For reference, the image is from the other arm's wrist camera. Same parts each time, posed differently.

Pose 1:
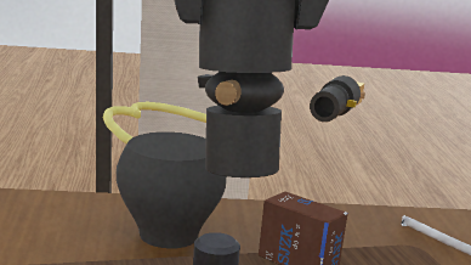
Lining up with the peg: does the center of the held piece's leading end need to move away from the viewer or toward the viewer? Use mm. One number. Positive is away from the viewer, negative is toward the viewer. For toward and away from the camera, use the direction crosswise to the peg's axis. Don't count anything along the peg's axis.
-5.0

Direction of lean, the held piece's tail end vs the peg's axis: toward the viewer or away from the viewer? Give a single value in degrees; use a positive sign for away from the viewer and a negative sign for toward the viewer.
7
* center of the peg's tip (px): (217, 240)

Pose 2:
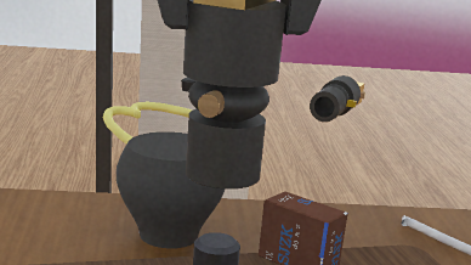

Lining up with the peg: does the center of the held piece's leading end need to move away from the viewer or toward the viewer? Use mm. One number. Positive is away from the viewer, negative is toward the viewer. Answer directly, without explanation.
0.3

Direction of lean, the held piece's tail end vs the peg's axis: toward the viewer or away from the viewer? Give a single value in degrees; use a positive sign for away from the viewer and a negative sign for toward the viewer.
0
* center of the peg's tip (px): (217, 240)

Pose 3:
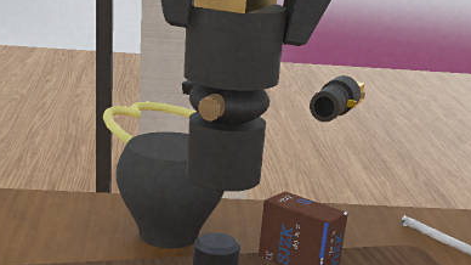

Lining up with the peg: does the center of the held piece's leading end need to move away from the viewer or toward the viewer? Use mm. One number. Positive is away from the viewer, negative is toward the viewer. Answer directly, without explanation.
-0.1

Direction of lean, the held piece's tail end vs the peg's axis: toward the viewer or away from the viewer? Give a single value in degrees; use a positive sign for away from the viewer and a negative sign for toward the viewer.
0
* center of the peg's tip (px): (217, 240)

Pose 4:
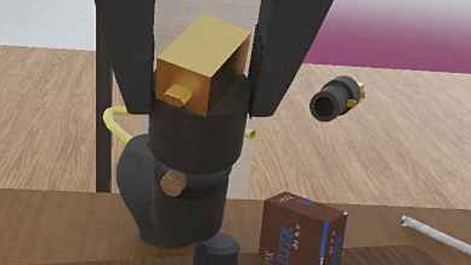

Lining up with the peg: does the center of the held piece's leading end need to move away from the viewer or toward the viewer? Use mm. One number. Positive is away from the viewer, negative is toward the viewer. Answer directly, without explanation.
-4.4

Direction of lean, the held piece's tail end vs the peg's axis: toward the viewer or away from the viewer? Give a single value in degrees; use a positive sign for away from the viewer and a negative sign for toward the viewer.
-21
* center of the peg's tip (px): (217, 240)

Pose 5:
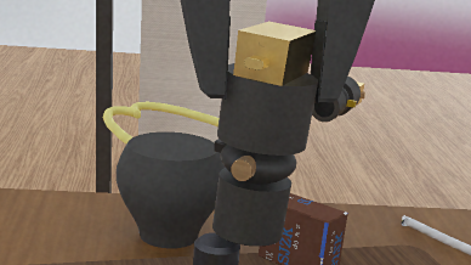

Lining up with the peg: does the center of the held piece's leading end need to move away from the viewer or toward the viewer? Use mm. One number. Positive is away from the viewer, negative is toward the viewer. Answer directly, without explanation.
-5.1

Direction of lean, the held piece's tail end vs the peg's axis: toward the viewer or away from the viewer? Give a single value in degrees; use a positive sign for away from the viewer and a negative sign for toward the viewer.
1
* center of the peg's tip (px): (217, 240)

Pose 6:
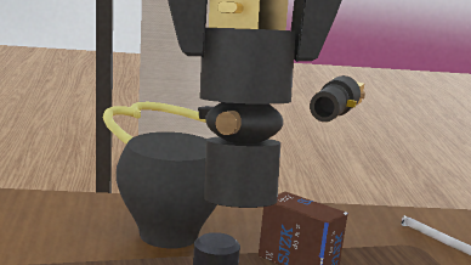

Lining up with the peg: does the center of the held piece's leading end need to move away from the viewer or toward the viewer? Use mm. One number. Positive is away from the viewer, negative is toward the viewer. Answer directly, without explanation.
-1.1

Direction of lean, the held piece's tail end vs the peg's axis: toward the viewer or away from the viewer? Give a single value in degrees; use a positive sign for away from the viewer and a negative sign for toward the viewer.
10
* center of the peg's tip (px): (217, 240)

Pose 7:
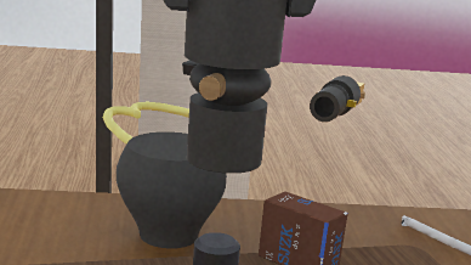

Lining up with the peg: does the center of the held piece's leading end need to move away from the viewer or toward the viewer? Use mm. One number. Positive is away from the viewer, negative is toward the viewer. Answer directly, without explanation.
0.0

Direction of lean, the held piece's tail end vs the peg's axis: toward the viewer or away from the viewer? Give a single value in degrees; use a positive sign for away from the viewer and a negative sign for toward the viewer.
0
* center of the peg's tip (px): (217, 240)

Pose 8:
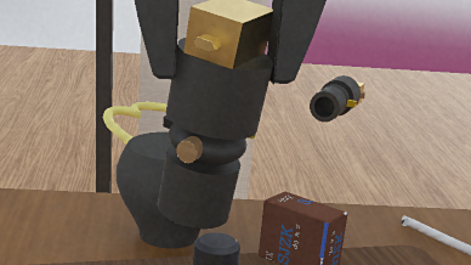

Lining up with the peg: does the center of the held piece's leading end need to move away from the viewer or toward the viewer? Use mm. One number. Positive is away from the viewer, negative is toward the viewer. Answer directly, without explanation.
-1.5

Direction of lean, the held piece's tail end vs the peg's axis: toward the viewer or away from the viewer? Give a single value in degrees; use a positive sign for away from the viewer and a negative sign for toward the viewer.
-4
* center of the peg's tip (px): (217, 240)
